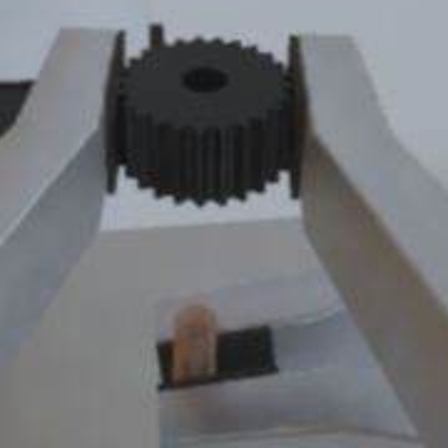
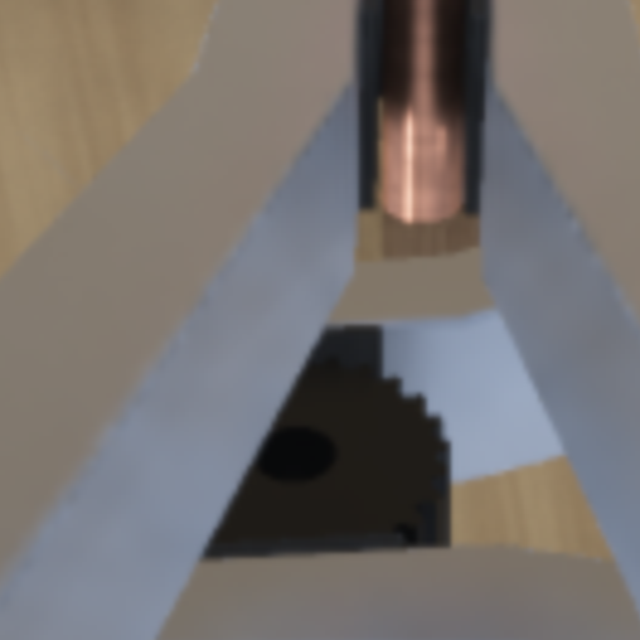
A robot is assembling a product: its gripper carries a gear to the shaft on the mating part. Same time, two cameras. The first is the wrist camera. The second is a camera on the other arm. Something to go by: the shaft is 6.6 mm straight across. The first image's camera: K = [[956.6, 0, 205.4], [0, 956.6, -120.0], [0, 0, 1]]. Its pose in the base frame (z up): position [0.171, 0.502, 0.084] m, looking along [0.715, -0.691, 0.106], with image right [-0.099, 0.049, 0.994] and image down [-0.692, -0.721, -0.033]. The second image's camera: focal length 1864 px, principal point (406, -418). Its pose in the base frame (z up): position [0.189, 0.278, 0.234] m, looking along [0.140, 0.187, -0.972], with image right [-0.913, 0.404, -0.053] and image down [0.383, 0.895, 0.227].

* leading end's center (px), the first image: (204, 151)
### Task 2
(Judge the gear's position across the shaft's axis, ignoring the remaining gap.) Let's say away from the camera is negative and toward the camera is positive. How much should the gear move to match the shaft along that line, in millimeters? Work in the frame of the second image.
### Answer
-1.1 mm
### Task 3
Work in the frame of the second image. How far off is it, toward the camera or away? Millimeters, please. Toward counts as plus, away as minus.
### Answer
+1.1 mm
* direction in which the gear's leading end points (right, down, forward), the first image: [0.00, 0.94, 0.34]
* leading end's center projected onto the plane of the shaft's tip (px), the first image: (201, 271)
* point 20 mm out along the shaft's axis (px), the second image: (419, 413)
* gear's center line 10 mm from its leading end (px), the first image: (204, 95)
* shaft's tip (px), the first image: (196, 320)
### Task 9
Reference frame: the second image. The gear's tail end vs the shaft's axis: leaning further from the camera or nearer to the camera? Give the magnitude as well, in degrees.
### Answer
further, 1.2°
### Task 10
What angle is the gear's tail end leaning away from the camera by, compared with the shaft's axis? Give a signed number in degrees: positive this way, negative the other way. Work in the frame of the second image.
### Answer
1.2
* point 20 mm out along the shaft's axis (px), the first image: (198, 212)
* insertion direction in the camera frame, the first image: [-0.02, 0.94, 0.33]
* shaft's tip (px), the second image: (421, 199)
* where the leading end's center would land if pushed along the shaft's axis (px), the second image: (294, 207)
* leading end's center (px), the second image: (295, 454)
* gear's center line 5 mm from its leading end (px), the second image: (295, 504)
